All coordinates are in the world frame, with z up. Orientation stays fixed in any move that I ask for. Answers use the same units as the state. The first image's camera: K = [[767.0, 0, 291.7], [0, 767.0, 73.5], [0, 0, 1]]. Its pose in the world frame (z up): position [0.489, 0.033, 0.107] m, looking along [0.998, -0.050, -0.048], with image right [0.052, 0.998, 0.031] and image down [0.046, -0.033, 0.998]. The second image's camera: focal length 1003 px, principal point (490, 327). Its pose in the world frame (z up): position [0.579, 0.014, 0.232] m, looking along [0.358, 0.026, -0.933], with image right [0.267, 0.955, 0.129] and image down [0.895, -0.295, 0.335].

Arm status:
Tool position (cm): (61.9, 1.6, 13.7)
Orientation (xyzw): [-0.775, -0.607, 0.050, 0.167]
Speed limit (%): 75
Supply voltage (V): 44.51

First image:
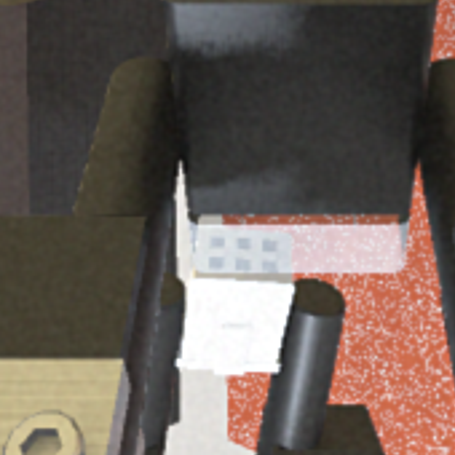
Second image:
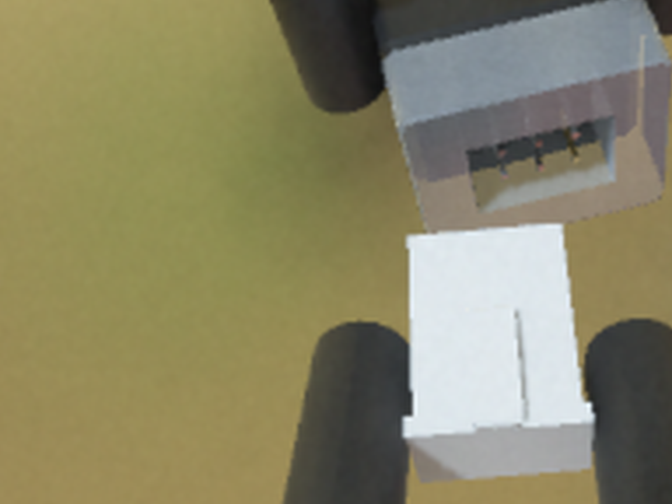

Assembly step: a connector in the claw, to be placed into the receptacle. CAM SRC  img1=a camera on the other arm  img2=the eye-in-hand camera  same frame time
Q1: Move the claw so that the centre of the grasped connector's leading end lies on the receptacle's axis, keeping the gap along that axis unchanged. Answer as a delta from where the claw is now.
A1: (0.0, 0.9, 0.0)
